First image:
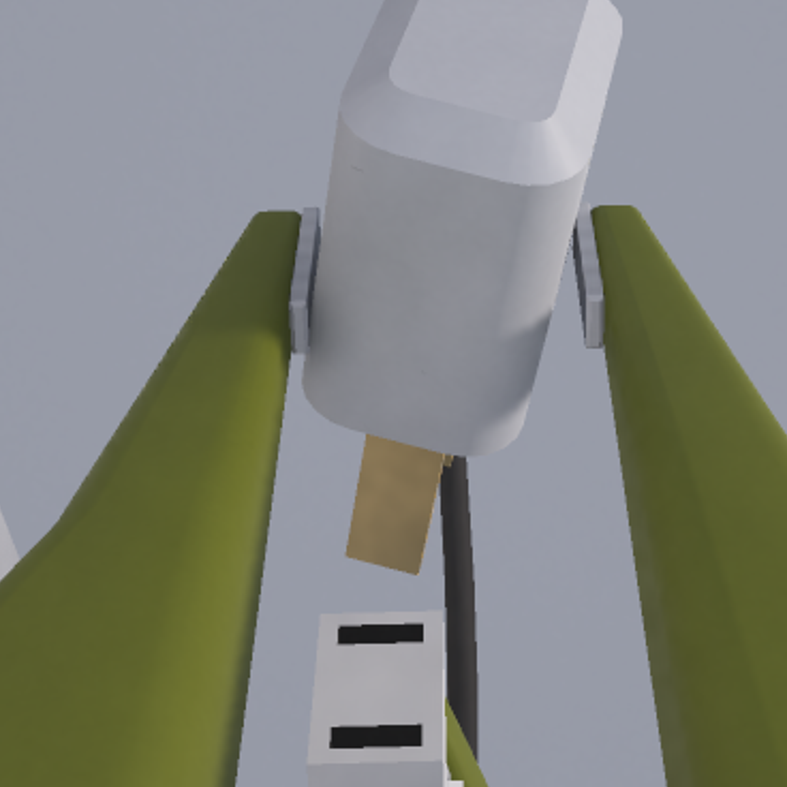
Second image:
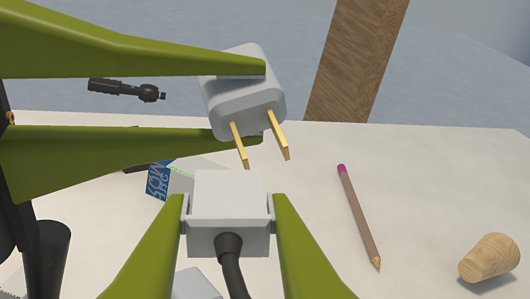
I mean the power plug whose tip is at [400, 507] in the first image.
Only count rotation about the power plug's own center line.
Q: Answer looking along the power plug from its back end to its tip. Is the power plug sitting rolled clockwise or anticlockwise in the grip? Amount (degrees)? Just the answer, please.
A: Clockwise, 13 degrees

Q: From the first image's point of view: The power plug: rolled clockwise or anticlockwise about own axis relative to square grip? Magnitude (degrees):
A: Clockwise, 13 degrees

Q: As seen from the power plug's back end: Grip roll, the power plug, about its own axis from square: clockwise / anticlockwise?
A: Clockwise

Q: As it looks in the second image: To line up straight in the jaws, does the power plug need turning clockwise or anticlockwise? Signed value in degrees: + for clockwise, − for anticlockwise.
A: 13

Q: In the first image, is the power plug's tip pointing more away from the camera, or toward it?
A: Away

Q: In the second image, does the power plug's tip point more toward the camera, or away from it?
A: Toward
